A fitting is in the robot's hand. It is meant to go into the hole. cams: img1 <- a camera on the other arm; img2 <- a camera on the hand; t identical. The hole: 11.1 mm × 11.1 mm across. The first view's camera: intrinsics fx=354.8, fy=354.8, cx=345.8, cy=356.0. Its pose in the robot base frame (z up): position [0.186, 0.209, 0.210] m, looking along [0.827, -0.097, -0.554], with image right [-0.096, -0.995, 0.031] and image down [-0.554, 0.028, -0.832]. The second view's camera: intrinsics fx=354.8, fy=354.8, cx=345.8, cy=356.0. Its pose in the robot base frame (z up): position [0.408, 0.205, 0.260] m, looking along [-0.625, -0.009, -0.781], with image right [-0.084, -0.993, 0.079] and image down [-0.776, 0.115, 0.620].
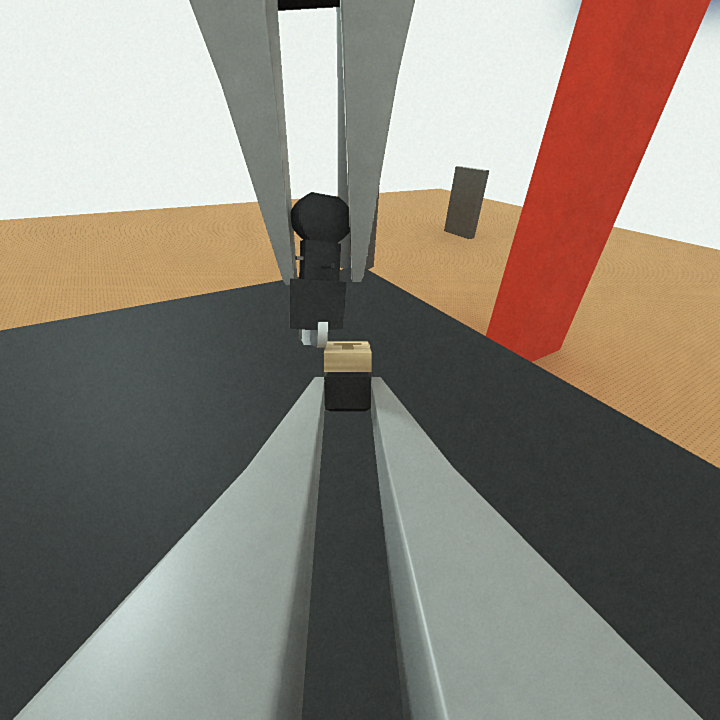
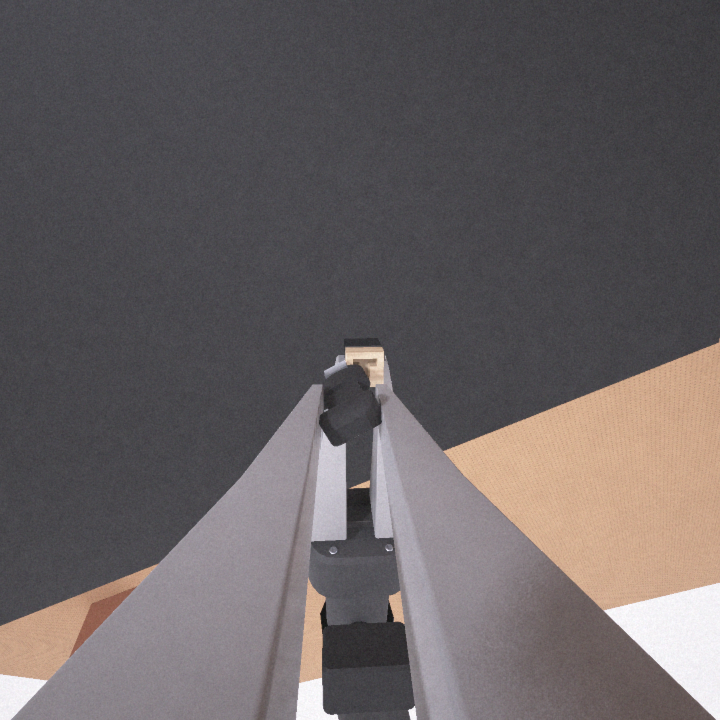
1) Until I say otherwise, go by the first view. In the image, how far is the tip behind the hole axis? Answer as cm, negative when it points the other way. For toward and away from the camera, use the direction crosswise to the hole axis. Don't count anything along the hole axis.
-0.08
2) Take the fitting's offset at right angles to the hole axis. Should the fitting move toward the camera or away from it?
away
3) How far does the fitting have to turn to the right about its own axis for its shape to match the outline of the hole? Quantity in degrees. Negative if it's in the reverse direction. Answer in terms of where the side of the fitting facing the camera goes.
-27
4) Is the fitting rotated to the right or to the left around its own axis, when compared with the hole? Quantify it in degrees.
27° right
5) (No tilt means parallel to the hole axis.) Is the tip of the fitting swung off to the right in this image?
No.
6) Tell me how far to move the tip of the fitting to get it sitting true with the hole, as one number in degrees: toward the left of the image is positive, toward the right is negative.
-4°
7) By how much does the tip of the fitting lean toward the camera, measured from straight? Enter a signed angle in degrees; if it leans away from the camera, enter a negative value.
3°
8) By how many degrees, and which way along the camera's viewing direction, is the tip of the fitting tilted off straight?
3° toward the camera
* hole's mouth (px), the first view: [347, 346]
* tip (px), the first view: [316, 345]
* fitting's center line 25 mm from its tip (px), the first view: [319, 277]
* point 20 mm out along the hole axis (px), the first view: [347, 293]
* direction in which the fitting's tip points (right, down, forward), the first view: [-0.06, 0.98, 0.20]
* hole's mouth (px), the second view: [365, 370]
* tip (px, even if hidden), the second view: [339, 373]
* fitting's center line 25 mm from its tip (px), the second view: [345, 394]
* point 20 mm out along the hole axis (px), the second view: [369, 388]
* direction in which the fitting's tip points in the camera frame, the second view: [-0.11, -0.28, 0.95]
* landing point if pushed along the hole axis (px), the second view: [339, 373]
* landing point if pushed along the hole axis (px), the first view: [316, 347]
